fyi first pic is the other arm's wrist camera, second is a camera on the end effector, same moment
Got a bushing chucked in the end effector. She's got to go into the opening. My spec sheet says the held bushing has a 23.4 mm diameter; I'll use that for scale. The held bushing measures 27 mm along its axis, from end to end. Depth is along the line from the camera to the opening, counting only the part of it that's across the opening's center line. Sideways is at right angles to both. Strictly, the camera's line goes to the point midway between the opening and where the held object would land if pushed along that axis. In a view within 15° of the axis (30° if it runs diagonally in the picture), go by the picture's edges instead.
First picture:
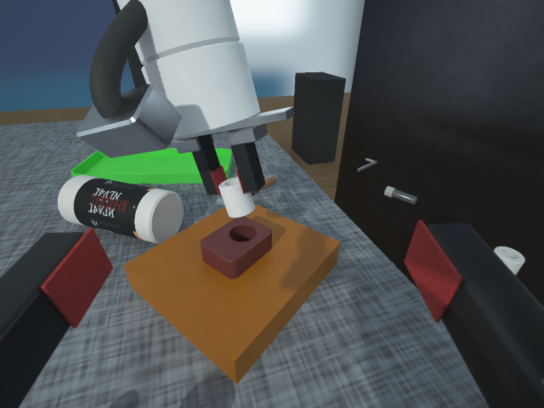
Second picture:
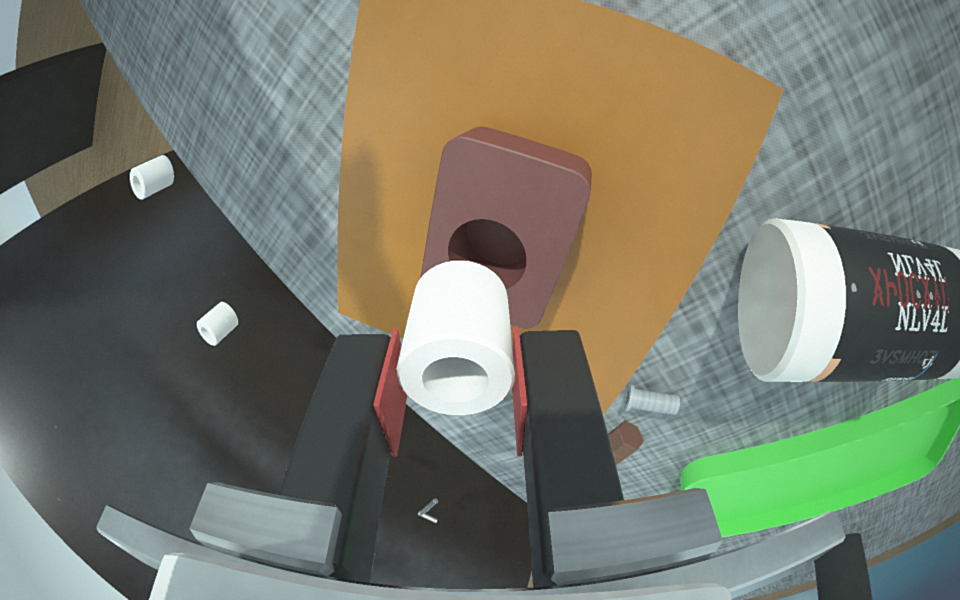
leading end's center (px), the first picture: (241, 210)
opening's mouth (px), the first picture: (242, 233)
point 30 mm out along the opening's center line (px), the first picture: (241, 204)
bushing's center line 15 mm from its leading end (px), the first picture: (236, 194)
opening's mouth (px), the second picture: (486, 257)
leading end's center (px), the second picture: (460, 301)
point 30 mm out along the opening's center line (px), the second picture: (452, 314)
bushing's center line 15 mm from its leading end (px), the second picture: (457, 341)
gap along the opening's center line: 24.0 mm
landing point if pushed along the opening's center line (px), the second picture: (486, 257)
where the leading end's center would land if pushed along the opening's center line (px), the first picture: (242, 233)

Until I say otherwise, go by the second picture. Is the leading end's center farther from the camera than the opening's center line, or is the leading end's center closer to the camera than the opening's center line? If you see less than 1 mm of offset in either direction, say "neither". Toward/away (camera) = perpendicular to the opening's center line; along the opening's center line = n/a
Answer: neither

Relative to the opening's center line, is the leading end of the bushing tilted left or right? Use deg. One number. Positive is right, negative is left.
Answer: -15

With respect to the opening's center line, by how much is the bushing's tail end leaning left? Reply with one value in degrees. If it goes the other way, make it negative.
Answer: -15

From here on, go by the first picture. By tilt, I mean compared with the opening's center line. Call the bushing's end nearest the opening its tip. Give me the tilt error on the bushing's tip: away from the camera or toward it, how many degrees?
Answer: Toward the camera, 9°
